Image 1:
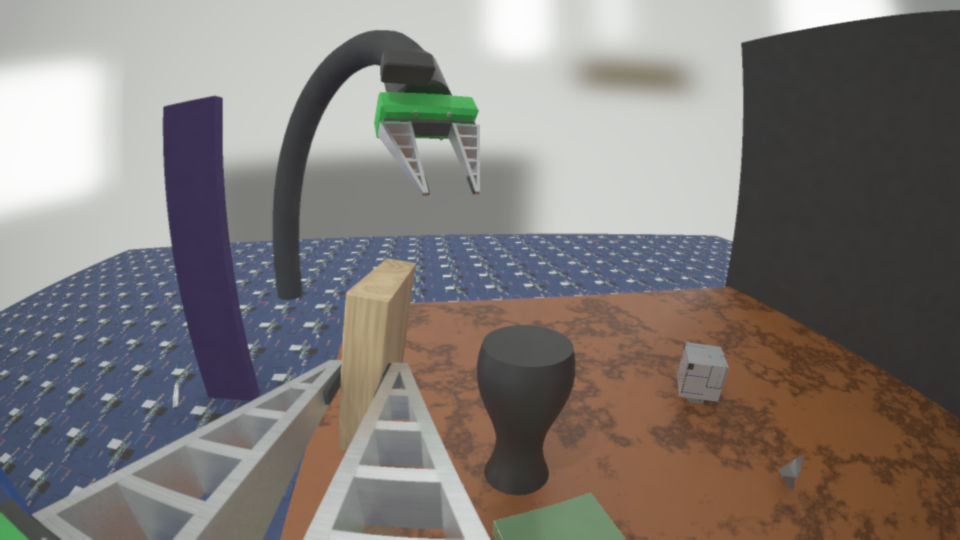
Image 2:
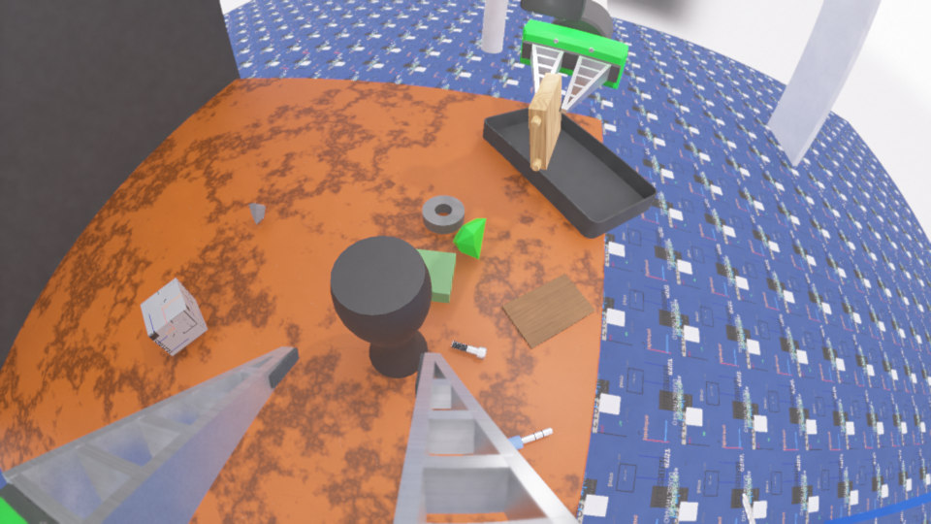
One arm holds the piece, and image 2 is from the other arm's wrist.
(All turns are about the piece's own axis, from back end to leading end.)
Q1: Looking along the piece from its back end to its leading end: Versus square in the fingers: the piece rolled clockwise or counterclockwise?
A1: Clockwise
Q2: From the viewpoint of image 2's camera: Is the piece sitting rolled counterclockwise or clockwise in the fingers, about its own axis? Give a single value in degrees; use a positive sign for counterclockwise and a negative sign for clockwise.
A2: 9
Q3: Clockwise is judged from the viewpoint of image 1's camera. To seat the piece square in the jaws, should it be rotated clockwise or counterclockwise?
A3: Counterclockwise
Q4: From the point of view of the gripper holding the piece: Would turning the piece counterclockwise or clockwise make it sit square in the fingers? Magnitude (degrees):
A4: Counterclockwise, 9°
